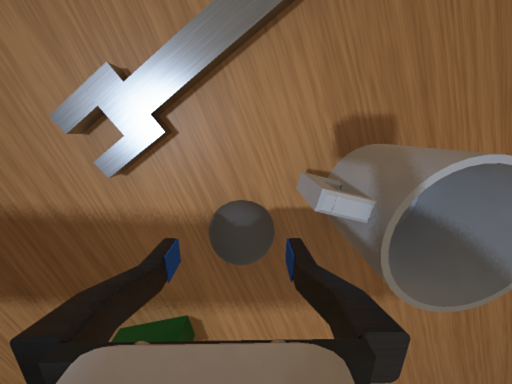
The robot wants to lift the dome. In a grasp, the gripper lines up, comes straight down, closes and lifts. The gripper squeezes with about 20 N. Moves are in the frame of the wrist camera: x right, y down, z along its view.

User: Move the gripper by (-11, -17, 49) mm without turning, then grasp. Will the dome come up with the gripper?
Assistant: No

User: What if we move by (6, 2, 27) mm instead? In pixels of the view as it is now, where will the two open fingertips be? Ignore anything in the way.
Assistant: (202, 242) and (288, 241)

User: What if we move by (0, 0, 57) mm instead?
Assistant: (205, 230) and (276, 230)

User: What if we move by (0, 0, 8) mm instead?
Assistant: (184, 246) and (283, 246)

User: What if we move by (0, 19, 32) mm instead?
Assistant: (196, 263) and (279, 263)

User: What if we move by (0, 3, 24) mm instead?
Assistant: (193, 243) and (280, 243)

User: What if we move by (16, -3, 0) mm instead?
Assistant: (208, 245) and (313, 245)

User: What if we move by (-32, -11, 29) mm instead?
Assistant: (149, 223) and (234, 223)
